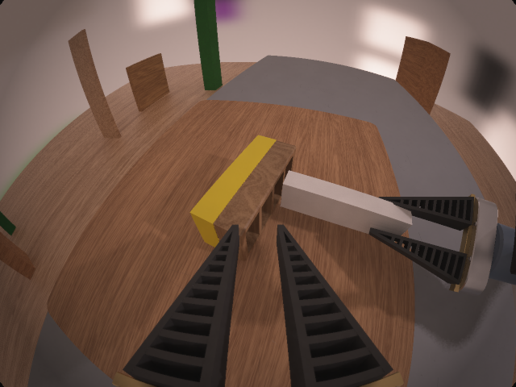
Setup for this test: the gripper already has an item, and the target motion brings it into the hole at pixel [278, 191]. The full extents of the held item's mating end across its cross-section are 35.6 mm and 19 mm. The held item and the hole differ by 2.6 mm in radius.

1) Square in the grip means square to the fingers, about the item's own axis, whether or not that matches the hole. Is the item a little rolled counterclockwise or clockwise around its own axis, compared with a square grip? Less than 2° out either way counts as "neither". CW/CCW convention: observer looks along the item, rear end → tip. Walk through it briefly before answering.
Across its tip, its midline runs from [281, 195] to [287, 182]
Square in the fingers, that would run from [281, 197] to [287, 180]
So it's rolled about 25° clockwise
=> Clockwise
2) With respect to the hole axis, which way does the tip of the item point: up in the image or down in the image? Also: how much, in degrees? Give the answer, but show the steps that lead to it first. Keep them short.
Tip at [284, 188]
50 mm back along its center line: [332, 203]
If it were straight, that would be at [331, 206]
The difference has a component of 2.5 px up in the image
At about 1.03 px/mm, that's 2.5 / 1.03 = 2.4 mm
Its rear end leans asin(2.4 / 50) = 3° that way, so its tip points down in the image
=> Down, 3°
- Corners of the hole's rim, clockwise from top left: [284, 170], [281, 195], [272, 210], [274, 185]
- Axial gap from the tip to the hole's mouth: 7.4 mm
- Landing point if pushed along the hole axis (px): [277, 186]
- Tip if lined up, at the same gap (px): [284, 193]
